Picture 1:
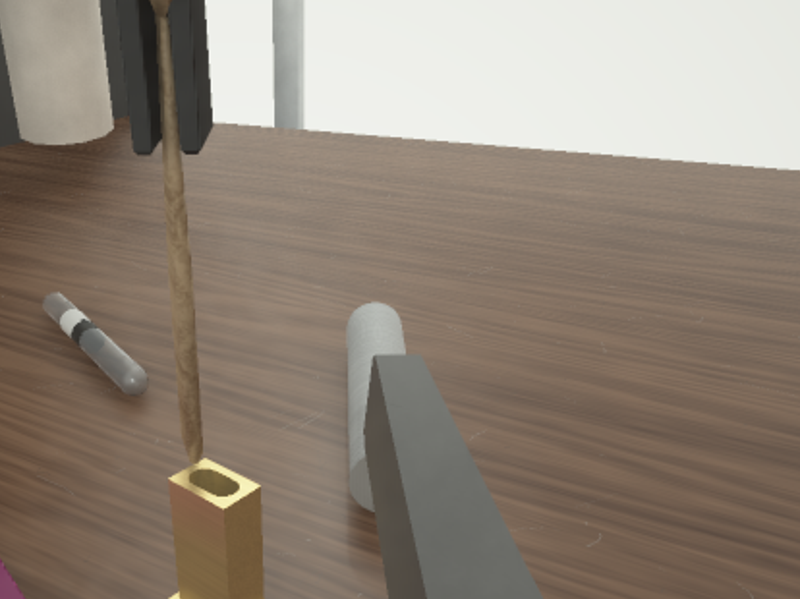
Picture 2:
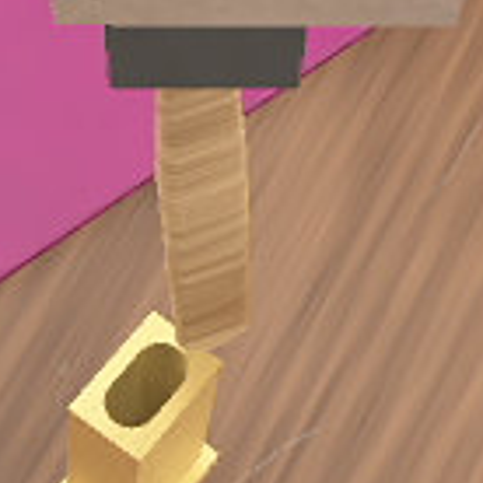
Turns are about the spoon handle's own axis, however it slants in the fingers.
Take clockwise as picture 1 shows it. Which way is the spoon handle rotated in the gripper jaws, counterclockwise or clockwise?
counterclockwise

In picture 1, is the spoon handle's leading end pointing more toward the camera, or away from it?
away
